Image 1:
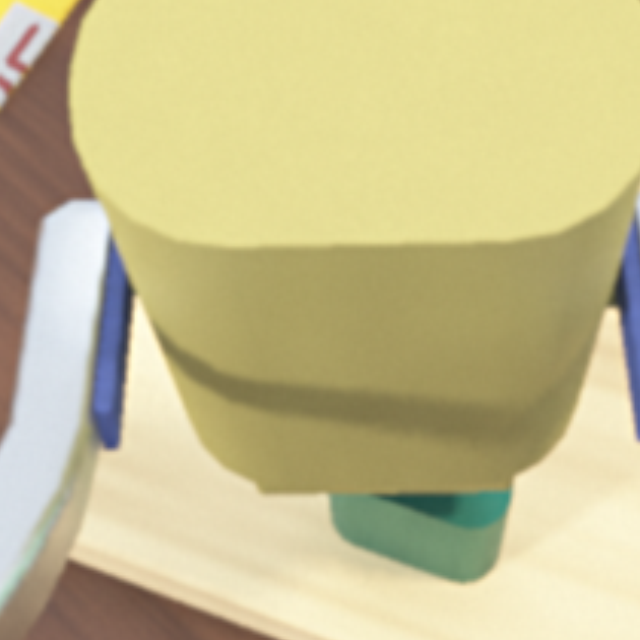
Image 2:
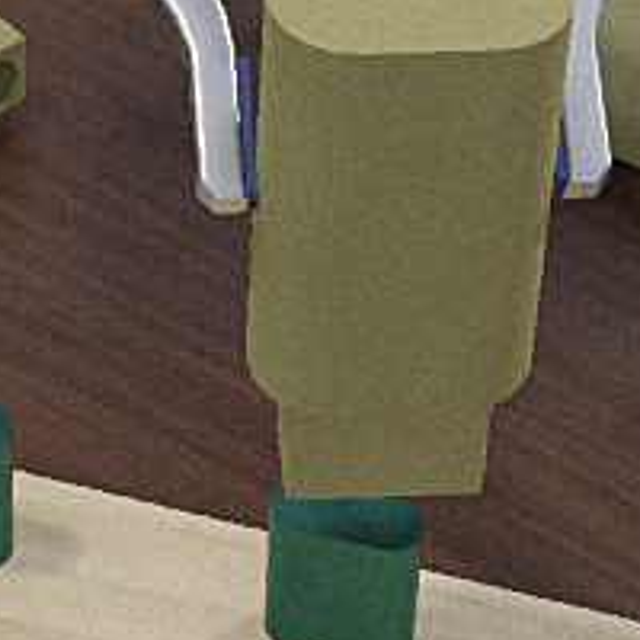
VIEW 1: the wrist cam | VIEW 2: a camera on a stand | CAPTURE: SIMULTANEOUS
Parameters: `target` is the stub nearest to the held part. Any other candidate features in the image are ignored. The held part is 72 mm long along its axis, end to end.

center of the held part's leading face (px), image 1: (384, 424)
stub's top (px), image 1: (418, 466)
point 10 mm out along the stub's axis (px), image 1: (419, 435)
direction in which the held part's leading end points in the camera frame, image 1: [0.03, 0.49, 0.87]
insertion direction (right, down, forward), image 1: [0.01, 0.52, 0.86]
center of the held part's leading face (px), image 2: (378, 459)
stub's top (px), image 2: (346, 514)
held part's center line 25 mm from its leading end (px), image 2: (391, 308)
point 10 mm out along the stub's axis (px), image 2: (350, 459)
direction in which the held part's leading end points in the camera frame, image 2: [-0.02, 0.72, 0.69]
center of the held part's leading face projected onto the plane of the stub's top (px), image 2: (374, 518)
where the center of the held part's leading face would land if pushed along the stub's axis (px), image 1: (384, 458)
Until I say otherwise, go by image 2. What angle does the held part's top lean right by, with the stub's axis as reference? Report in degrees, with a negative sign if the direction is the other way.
0
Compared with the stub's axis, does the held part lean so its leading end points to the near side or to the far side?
near side
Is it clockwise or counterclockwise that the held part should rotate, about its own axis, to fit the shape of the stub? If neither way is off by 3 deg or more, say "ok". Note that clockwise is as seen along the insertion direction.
clockwise
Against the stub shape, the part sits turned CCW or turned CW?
CCW
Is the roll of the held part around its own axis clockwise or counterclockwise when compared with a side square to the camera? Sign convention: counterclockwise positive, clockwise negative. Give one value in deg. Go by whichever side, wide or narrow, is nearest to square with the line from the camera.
10
